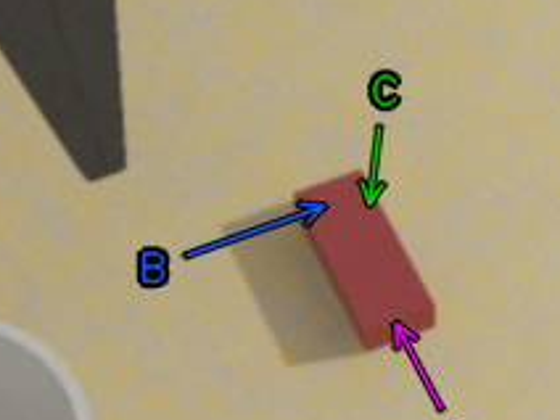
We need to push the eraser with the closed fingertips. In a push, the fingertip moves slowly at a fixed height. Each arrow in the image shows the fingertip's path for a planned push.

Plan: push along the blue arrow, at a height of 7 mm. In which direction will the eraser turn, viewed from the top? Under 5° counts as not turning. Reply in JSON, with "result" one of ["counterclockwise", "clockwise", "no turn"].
{"result": "clockwise"}

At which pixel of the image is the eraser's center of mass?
(363, 259)

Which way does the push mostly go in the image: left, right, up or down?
right

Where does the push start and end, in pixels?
From (186, 255) to (323, 206)
